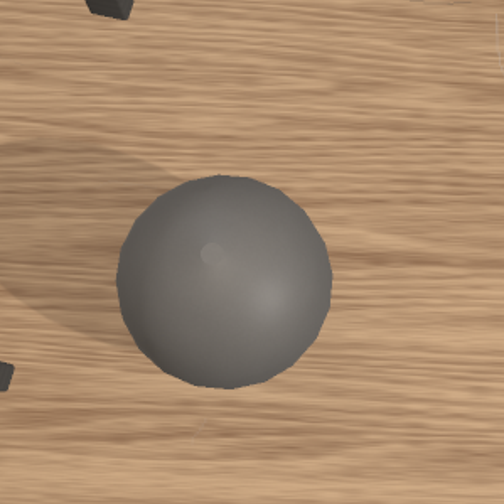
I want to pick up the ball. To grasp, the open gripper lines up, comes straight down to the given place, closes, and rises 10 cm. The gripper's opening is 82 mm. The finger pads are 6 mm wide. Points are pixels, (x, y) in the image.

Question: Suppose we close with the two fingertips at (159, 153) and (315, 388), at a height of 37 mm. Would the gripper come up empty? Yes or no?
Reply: No
